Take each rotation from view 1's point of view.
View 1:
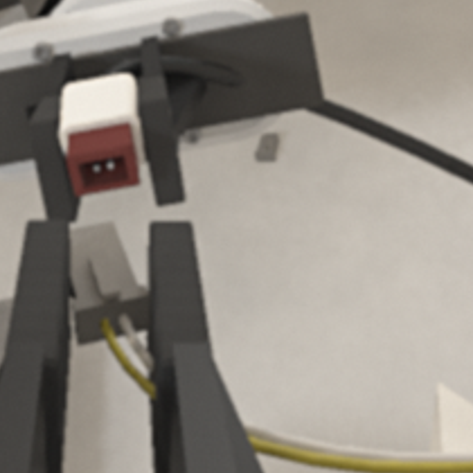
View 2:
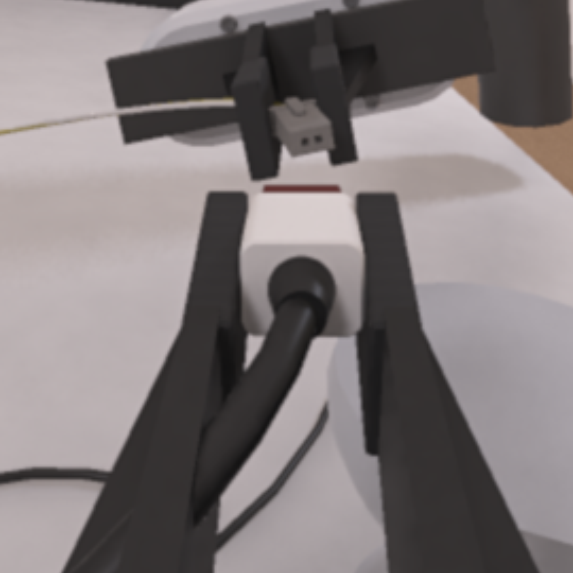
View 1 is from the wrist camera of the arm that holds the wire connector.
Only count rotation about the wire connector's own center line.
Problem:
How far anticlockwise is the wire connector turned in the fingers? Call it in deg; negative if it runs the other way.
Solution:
4

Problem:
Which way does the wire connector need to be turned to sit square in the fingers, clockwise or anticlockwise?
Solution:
clockwise
